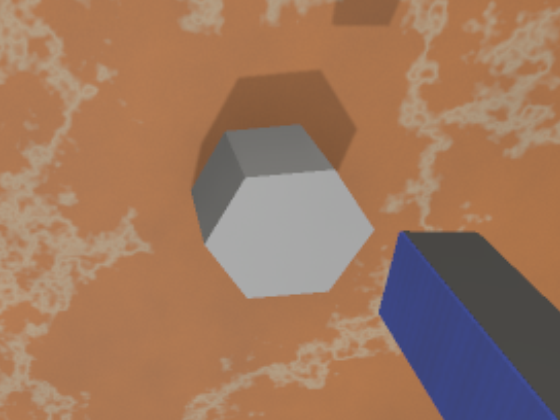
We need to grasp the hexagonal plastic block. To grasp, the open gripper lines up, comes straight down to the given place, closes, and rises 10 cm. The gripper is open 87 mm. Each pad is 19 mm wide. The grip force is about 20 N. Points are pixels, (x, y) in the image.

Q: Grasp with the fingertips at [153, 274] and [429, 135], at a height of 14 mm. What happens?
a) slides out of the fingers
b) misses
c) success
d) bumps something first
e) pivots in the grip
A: c
